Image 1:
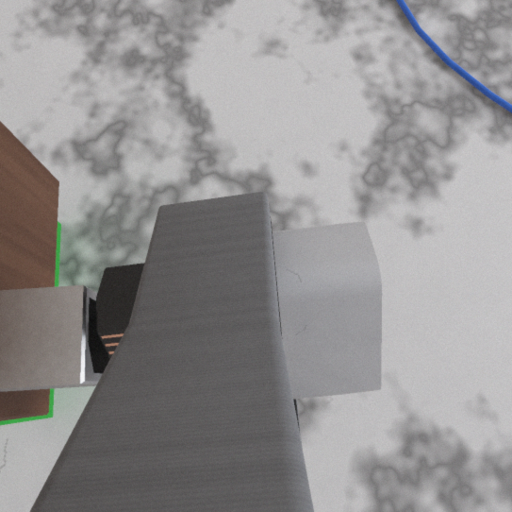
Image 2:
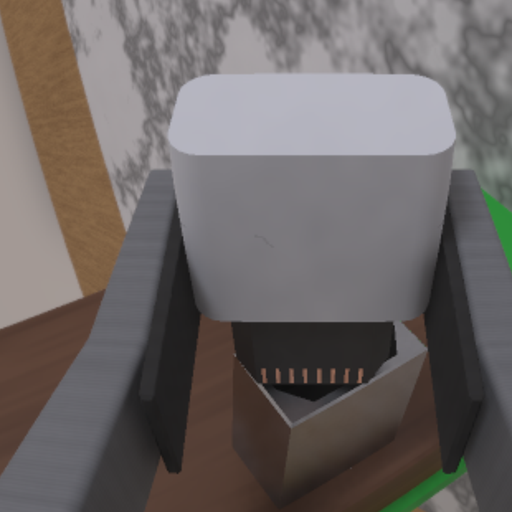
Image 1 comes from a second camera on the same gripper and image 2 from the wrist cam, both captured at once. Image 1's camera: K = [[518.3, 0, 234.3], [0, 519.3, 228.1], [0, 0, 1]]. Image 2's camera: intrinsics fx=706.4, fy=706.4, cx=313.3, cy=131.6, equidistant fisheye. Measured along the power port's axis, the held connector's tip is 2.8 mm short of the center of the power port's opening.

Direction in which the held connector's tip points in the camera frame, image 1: [-0.99, 0.13, 0.10]

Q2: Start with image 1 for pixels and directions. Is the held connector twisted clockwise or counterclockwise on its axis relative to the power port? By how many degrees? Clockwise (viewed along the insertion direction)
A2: Clockwise, 36°
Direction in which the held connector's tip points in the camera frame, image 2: [0.00, 0.79, 0.61]
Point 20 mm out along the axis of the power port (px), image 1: (224, 332)

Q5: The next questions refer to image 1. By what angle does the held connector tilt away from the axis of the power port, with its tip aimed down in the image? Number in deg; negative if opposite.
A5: +3

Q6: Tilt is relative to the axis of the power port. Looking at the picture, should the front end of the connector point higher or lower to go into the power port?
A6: higher
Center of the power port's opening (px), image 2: (333, 351)
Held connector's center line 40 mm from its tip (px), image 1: (365, 309)
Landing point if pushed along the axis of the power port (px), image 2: (310, 364)

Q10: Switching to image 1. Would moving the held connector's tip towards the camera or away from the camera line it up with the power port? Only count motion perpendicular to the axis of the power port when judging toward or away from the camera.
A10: Away

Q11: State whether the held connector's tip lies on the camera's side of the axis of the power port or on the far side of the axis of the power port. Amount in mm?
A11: Camera's side, 4.1 mm
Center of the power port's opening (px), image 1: (107, 339)
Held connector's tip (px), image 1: (117, 337)
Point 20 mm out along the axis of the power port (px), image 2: (352, 256)
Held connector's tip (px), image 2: (312, 352)
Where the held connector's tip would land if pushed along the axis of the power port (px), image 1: (100, 338)
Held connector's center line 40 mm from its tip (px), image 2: (311, 118)

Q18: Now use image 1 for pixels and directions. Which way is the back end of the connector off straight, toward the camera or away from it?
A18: Toward the camera, by 5°.

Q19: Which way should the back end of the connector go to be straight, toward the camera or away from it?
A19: Away from the camera, by 5°.

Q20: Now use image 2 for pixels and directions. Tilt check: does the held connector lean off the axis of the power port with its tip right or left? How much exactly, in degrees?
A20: Right, 5°

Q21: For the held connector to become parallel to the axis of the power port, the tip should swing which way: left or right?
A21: Left

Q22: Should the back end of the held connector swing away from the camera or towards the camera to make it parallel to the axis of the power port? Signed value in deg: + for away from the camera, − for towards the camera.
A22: +2

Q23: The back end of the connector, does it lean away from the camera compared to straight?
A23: No
